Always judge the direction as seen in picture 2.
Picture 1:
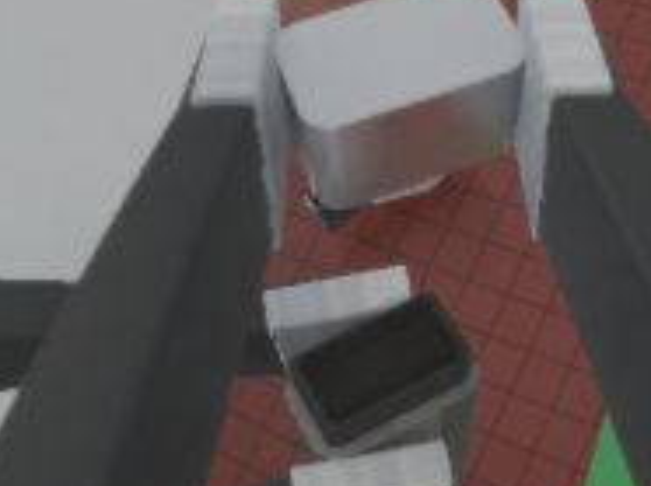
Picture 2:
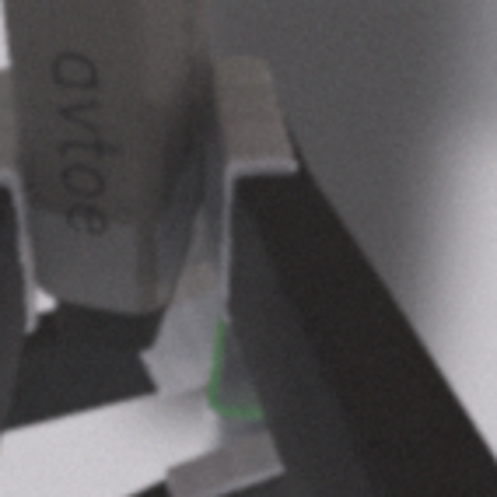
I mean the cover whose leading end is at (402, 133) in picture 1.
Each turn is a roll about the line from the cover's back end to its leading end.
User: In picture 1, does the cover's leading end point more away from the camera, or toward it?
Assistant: away
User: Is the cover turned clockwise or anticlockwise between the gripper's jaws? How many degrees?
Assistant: 20° clockwise
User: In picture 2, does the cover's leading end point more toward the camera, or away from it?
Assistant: toward
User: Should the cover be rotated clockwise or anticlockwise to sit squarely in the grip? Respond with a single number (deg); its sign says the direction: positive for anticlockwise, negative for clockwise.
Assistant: 20
